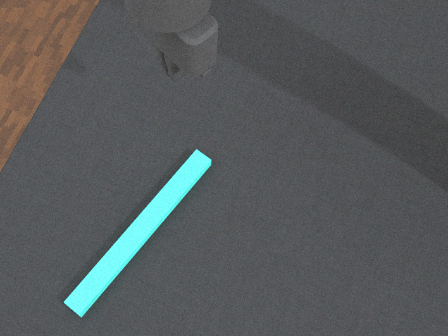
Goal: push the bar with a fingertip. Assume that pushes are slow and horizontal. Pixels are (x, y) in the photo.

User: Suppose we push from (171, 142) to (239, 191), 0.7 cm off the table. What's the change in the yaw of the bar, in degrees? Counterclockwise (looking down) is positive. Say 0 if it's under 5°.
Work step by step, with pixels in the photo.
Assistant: In the photo, it goes mostly right.
The center of mass is at (141, 229).
The push's line passes above the center of mass.
Pushing right, above the center of mass, turns it clockwise.
Answer: -28
